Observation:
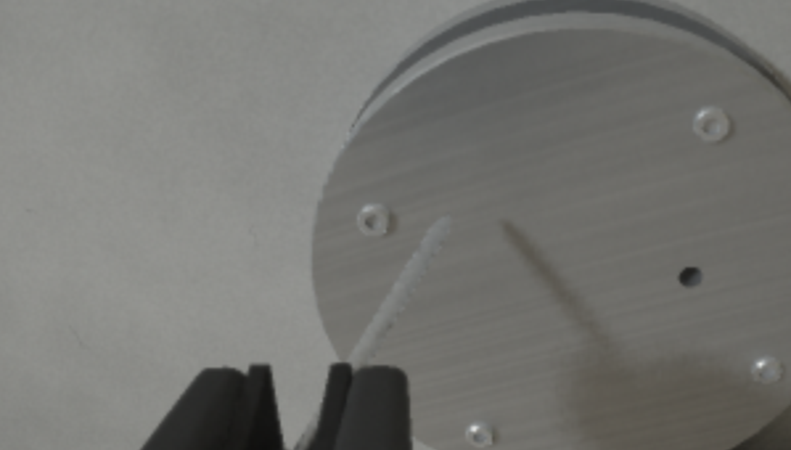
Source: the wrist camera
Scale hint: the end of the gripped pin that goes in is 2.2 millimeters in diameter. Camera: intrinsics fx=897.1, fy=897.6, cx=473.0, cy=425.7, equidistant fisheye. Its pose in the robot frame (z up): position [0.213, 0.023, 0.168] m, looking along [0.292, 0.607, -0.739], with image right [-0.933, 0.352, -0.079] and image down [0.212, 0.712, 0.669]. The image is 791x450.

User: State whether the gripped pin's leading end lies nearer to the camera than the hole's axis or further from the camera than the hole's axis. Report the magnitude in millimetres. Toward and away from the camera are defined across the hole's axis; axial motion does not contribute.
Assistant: 13.9 mm nearer
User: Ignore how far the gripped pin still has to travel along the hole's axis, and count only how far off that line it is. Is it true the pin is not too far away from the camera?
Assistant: Yes
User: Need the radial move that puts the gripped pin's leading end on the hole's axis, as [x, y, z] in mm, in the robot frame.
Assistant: [-25.0, 21.3, 0.0]
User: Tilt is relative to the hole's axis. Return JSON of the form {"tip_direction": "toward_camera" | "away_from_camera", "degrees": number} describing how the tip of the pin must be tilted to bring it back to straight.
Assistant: {"tip_direction": "away_from_camera", "degrees": 8}
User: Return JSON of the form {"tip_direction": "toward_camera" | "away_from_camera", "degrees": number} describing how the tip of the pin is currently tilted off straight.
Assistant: {"tip_direction": "toward_camera", "degrees": 8}
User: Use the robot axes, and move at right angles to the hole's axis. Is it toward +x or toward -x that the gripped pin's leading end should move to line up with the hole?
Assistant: -x
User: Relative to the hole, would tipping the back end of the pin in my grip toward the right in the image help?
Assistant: Yes
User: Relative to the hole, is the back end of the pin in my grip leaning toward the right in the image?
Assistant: No
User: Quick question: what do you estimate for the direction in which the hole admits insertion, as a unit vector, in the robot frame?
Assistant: [0.00, 0.00, -1.00]
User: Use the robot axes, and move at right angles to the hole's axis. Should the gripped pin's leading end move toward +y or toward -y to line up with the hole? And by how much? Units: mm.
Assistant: 21.3 mm +y
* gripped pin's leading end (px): (450, 213)
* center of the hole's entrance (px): (690, 277)
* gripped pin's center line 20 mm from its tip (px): (380, 325)
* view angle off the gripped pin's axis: 43 degrees
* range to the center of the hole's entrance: 12.0 cm
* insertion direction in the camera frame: [0.08, -0.67, 0.74]
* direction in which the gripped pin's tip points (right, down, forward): [0.35, -0.74, 0.58]
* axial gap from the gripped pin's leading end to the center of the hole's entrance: 6.4 mm
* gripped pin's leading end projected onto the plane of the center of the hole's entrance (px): (455, 189)
